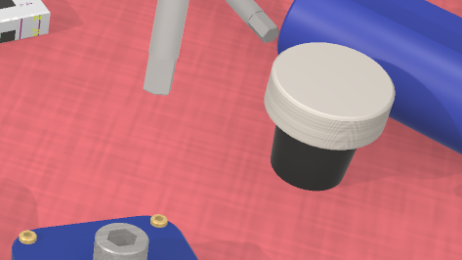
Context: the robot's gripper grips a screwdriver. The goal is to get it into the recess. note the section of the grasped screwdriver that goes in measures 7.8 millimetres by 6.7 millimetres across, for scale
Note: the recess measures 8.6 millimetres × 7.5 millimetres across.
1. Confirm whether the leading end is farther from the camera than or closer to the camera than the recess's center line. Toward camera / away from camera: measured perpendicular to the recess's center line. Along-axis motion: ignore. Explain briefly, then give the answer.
Leading end at (156, 90), recess at (122, 237)
Gap along the axis ≈ 40.5 mm
Pushed straight in, it lands at (143, 218)
Its miss has a component of 21.0 px farther from the camera
Scale that way ≈ 2.1 px/mm
Offset = 21.0 / 2.1 = 10.0 mm
So: farther
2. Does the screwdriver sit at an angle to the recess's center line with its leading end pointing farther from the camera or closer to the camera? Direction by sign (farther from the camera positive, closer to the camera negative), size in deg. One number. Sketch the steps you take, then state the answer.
If it were straight, the screwdriver would be seen about 61° from end-on
It's seen about 70° from end-on
Its rear end leans 70 - 61 = 9° farther from the camera, so its leading end points closer to the camera
So: -9
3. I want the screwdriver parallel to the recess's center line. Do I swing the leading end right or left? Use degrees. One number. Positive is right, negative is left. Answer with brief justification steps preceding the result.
Leading end at (156, 90)
20 mm back along its center line: (170, 17)
If it were straight, that would be at (164, 21)
The difference has a component of 5.7 px right
At about 3.96 px/mm, that's 5.7 / 3.96 = 1.4 mm
Its rear end leans asin(1.4 / 20) = 4° that way, so its leading end points left
So: 4
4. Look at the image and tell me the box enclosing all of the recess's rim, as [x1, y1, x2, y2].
[107, 229, 136, 246]
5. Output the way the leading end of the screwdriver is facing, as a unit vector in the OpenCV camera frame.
[-0.14, 0.91, 0.40]
